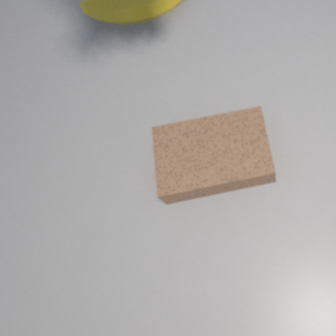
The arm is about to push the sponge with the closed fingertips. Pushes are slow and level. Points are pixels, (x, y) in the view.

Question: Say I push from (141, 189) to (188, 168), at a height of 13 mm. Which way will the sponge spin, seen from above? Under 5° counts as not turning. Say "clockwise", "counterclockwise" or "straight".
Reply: straight

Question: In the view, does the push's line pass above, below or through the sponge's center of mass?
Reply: Through it

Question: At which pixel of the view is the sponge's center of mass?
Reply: (214, 154)

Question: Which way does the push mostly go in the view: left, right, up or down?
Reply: right
